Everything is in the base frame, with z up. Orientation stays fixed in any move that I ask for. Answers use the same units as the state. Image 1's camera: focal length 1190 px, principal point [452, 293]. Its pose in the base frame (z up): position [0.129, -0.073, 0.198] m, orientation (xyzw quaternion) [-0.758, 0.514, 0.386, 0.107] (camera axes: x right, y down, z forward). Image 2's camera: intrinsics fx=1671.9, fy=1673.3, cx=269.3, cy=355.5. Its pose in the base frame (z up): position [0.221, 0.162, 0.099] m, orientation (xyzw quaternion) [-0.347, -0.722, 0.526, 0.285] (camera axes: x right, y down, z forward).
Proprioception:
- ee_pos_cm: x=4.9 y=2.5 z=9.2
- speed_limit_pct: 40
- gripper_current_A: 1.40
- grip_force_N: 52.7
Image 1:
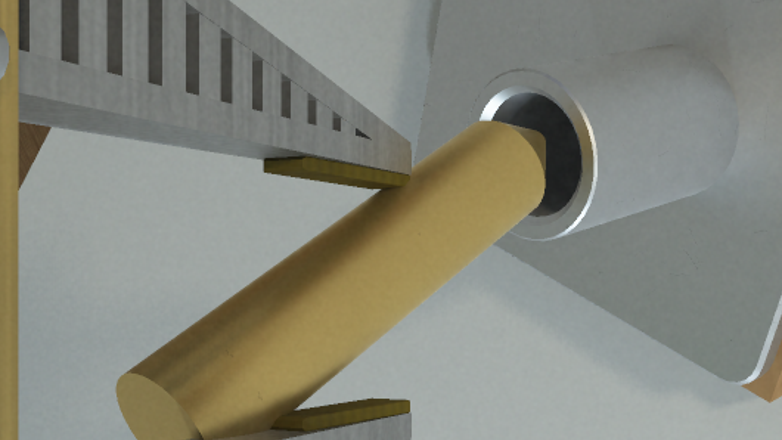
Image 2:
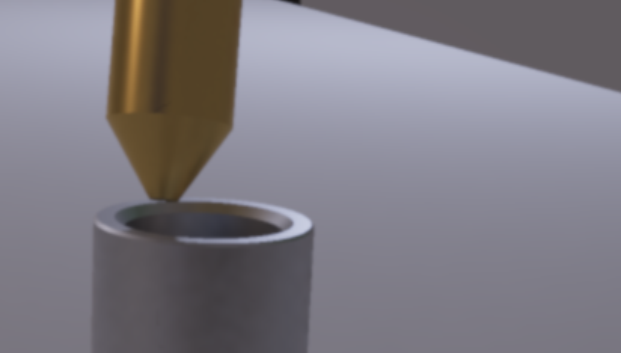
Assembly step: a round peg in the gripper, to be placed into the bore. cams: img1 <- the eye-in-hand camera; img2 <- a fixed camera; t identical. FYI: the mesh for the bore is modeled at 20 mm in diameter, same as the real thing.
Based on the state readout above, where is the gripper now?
x=4.9 y=2.5 z=9.2
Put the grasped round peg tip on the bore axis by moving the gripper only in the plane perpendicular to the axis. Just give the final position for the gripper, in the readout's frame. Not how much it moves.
x=4.5 y=2.8 z=9.2
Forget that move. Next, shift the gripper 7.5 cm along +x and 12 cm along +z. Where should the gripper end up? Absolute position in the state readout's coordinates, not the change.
x=12.4 y=2.5 z=21.2
